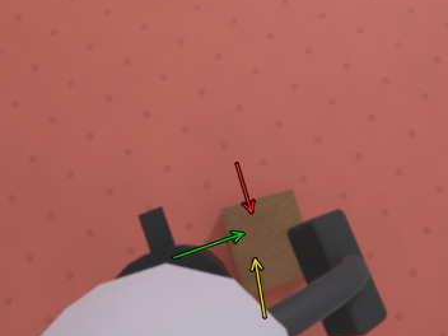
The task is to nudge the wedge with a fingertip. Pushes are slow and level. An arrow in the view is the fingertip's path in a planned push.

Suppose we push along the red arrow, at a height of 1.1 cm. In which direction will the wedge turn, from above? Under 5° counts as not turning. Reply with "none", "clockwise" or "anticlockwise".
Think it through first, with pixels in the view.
The push goes from (236, 163) to (251, 212).
In the view, it goes mostly down.
The center of mass is at (259, 242).
The push's line passes through the center of mass.
Pushing down, through the center of mass, slides it with almost no turn.
Answer: none
